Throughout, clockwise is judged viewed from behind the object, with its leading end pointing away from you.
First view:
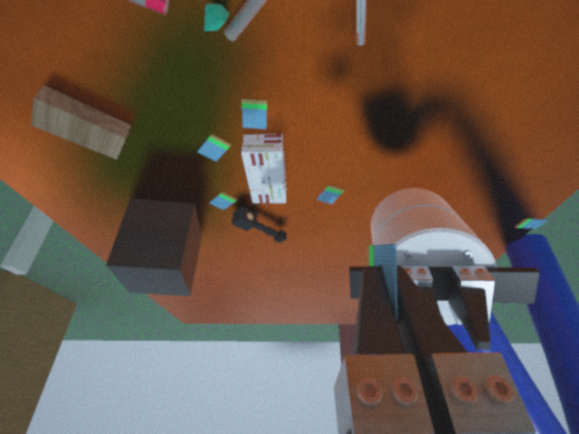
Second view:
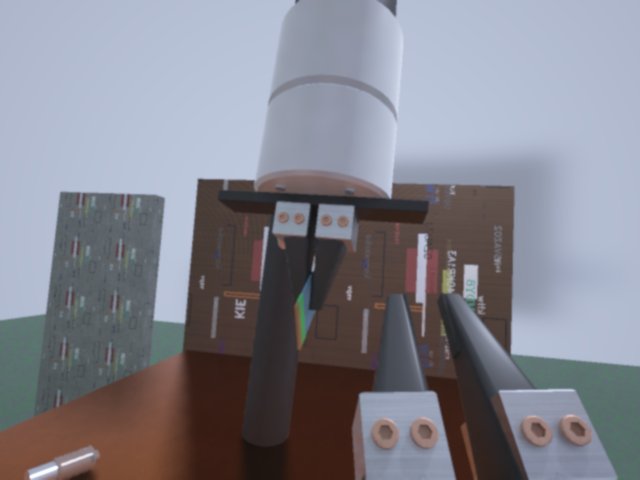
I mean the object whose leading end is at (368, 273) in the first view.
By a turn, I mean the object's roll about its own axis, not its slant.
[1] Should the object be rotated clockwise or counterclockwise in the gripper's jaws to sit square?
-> counterclockwise
